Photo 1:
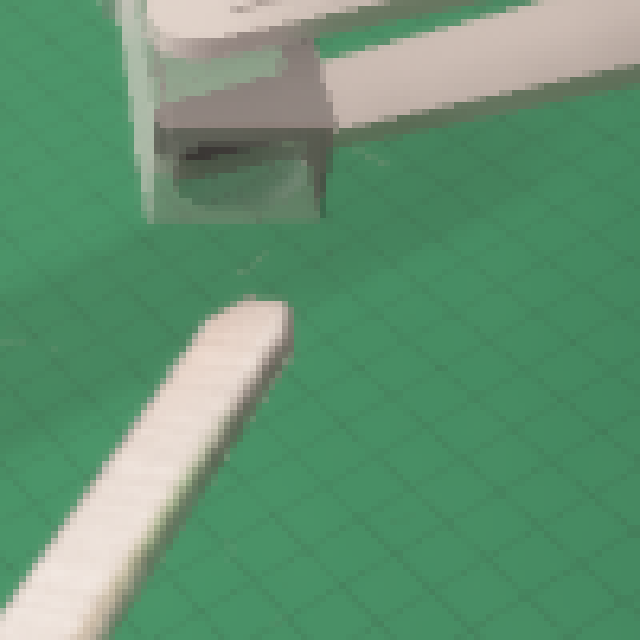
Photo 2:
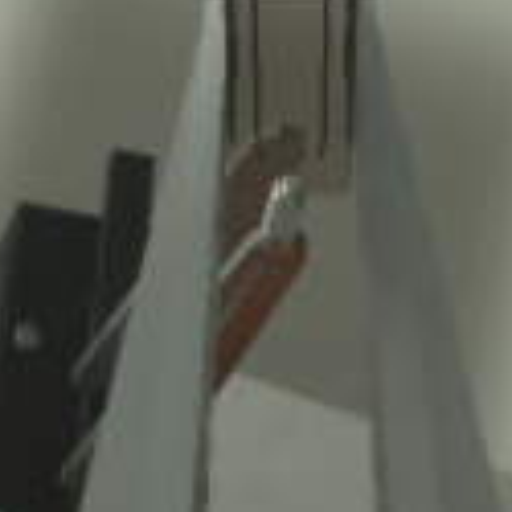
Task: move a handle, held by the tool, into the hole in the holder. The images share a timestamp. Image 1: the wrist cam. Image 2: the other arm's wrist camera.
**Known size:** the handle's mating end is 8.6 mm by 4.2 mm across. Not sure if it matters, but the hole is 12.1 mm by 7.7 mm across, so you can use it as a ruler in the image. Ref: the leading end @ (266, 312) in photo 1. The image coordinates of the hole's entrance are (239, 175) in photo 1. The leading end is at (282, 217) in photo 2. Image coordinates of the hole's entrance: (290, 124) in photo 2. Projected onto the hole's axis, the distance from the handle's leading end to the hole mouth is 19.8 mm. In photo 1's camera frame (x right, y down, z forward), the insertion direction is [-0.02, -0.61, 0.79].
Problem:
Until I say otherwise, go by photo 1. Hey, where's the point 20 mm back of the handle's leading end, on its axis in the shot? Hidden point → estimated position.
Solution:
(167, 459)

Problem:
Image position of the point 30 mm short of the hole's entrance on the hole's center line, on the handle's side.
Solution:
(283, 405)

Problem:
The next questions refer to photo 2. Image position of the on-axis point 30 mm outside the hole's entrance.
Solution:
(290, 262)

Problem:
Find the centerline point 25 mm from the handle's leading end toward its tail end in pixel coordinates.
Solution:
(282, 210)

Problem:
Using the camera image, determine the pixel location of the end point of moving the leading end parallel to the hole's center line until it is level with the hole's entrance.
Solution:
(281, 122)

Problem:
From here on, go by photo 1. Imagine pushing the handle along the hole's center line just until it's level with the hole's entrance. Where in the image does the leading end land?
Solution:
(238, 166)

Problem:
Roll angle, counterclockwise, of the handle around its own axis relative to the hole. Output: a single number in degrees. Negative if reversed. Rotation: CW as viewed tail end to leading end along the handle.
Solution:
18

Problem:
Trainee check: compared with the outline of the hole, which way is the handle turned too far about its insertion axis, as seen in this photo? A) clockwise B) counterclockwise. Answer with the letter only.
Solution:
B

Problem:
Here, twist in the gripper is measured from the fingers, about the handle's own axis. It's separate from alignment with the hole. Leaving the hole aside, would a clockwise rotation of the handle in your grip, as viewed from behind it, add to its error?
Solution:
No

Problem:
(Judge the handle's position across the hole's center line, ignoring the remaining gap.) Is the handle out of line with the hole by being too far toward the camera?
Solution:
Yes

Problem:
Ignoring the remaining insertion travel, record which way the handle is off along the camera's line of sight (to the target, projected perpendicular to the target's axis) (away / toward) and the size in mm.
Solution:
Toward, 1.0 mm

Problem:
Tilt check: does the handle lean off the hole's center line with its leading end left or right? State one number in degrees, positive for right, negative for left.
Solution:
29

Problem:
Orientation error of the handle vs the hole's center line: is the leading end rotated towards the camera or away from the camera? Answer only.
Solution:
Away

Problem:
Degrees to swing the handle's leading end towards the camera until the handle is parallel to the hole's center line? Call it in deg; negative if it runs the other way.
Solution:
8

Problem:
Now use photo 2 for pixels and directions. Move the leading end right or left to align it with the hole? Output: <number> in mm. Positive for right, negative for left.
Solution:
1.0

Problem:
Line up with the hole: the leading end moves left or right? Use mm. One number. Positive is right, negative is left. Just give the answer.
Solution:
1.0
